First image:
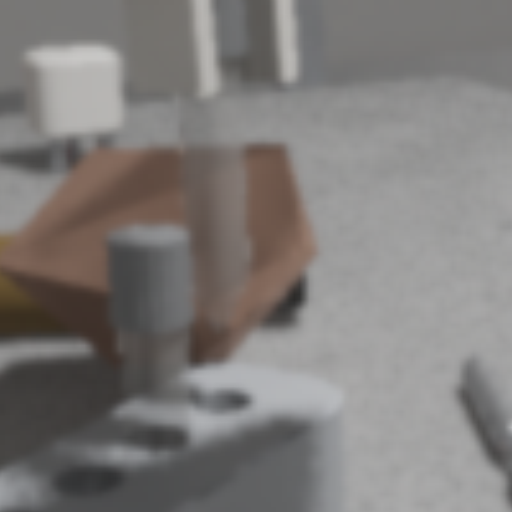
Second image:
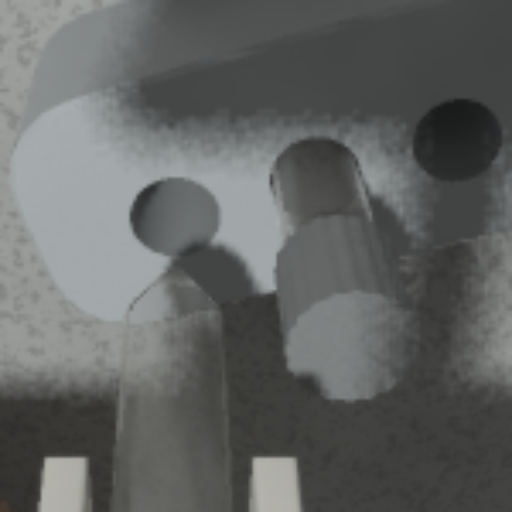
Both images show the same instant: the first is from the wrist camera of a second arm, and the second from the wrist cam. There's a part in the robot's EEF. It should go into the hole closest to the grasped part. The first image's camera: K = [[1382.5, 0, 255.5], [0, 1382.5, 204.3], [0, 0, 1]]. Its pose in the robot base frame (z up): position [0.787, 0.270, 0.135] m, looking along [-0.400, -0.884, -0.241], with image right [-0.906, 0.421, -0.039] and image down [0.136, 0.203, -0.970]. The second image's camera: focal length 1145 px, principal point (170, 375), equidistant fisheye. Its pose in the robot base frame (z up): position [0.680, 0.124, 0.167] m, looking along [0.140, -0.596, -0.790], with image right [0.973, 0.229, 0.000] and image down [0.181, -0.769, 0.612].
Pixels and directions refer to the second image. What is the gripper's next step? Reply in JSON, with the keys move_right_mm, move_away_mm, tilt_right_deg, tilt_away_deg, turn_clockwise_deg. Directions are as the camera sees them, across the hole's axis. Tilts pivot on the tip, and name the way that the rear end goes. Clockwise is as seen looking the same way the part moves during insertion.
{"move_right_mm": 0.2, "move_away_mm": 0.0, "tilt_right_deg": 0, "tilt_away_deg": 0, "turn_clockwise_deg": 0}
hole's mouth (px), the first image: (222, 401)
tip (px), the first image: (219, 328)
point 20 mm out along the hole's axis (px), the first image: (217, 296)
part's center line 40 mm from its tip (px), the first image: (210, 107)
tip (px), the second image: (173, 276)
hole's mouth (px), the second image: (175, 217)
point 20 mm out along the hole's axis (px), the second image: (175, 306)
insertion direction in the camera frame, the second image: [0.00, -0.61, 0.79]
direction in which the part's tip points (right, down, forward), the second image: [0.01, -0.61, 0.79]
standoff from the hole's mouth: 14 mm
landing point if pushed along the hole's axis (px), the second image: (173, 218)
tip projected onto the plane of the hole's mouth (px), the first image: (223, 401)
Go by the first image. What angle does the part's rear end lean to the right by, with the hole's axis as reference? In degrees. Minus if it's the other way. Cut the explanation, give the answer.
0
